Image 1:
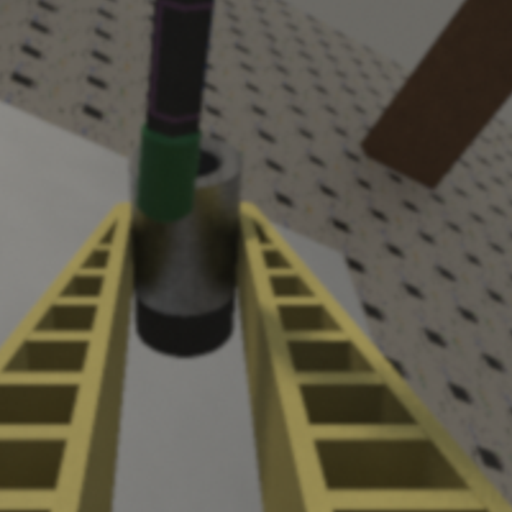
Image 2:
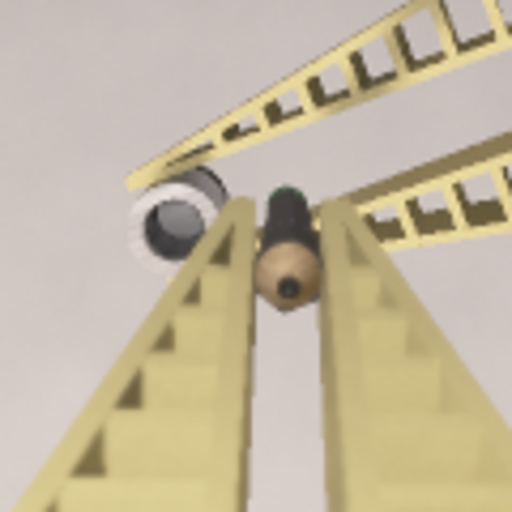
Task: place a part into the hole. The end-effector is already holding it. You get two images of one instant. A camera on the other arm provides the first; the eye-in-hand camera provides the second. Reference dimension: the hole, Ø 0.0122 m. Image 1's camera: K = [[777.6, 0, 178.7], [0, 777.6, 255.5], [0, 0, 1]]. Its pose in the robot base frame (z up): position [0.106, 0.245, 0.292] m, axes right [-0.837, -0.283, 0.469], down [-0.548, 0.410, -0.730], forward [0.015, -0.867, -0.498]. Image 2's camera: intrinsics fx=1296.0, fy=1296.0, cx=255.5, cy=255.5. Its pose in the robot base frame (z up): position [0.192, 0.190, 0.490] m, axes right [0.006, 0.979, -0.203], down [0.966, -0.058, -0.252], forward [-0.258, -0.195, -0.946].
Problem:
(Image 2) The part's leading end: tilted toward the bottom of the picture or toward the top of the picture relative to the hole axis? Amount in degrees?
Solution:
Down, 6°

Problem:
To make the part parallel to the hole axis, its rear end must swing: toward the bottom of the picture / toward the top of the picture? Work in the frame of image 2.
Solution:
Down

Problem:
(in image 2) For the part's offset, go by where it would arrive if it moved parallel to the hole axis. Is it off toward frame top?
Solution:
Yes

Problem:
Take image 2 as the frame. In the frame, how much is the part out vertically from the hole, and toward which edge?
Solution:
6 mm, toward the top edge

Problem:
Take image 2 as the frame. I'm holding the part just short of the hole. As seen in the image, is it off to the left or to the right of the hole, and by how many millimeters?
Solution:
To the right, 24 mm

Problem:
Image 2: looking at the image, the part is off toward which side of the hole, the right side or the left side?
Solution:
the right side
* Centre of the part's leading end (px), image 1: (164, 210)
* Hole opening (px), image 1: (185, 159)
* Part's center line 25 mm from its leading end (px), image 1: (179, 45)
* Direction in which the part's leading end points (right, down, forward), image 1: [-0.09, 0.80, 0.60]
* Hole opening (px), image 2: (174, 230)
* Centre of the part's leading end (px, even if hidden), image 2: (287, 205)
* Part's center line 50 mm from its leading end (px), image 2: (287, 223)
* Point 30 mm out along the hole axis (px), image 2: (161, 258)
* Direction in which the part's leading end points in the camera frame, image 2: [0.02, -0.10, 0.99]
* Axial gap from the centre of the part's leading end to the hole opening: 5 mm
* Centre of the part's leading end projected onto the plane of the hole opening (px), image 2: (287, 202)
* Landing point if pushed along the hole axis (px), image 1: (164, 236)

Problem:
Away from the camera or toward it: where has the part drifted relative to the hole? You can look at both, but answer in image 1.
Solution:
Toward it

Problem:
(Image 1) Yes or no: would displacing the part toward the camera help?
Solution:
No
